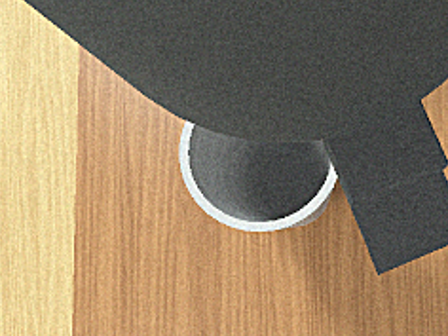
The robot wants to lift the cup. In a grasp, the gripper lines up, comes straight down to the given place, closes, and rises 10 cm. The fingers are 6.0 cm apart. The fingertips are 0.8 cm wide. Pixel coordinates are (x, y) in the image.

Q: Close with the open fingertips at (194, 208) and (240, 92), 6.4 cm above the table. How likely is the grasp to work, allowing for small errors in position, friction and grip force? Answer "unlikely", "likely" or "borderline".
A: unlikely
